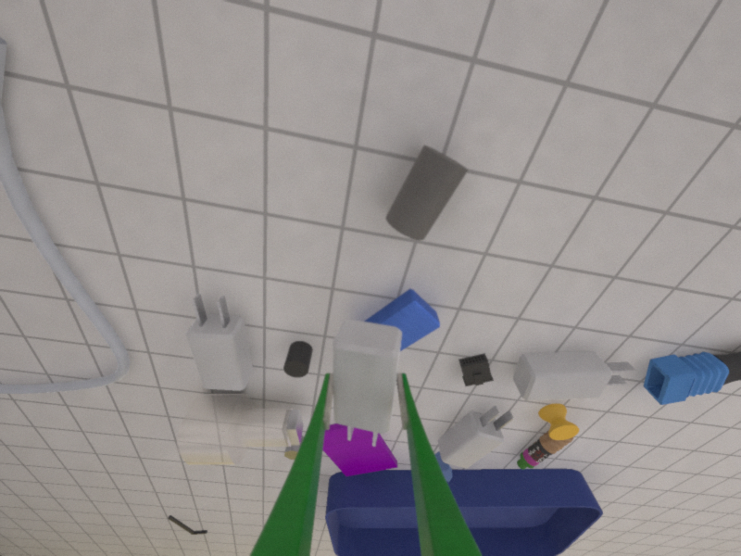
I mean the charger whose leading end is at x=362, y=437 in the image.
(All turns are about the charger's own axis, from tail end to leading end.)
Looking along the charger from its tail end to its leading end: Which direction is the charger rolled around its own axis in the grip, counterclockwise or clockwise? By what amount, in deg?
12° clockwise
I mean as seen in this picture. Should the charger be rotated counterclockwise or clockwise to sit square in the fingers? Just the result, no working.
Counterclockwise
